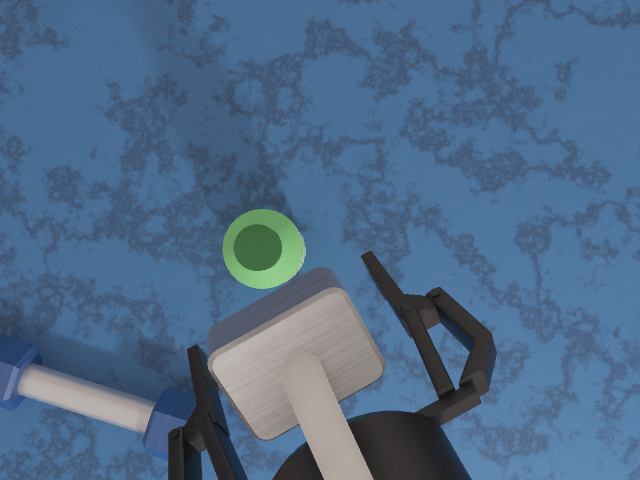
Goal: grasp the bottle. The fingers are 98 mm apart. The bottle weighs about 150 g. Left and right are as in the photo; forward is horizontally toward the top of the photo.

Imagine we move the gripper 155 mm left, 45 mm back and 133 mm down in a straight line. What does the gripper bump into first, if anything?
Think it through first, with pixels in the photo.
Path of the gripper's tip: (284, 308) to (86, 355)
Height above the table: 158 mm to 25 mm
After 187 mm, a finger hits the dumbbell at (46, 390).
Answer: The dumbbell
